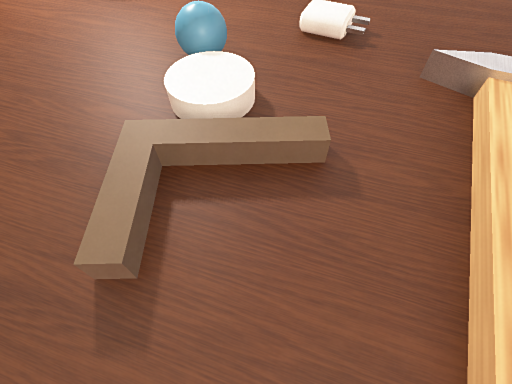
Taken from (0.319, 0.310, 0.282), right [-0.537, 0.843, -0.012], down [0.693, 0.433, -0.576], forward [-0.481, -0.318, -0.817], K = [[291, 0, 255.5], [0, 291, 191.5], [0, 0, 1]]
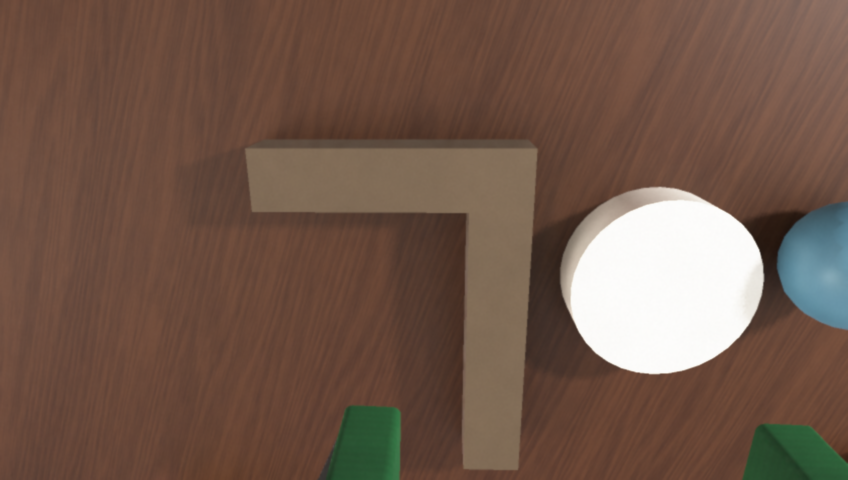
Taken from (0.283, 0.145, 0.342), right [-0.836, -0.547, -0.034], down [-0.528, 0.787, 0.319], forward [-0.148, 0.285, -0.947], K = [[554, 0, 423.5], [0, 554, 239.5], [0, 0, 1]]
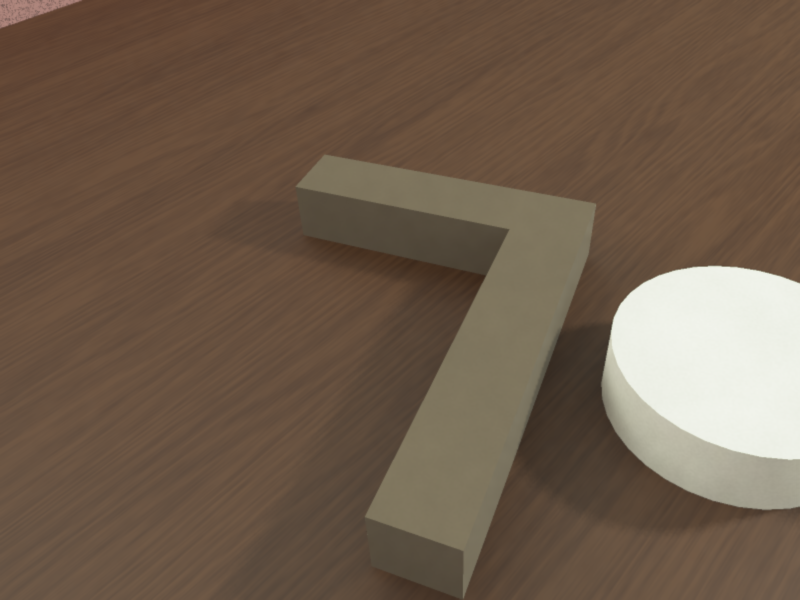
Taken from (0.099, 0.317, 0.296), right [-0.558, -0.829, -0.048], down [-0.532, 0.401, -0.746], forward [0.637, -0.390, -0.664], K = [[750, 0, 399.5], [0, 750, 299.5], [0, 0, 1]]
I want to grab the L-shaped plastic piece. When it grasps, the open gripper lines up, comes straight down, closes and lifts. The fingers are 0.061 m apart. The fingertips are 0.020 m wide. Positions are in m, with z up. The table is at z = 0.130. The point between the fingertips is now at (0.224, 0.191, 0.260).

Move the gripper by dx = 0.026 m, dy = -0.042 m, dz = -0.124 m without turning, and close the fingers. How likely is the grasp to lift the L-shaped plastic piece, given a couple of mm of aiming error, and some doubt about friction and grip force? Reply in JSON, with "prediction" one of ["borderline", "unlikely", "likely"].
{"prediction": "unlikely"}
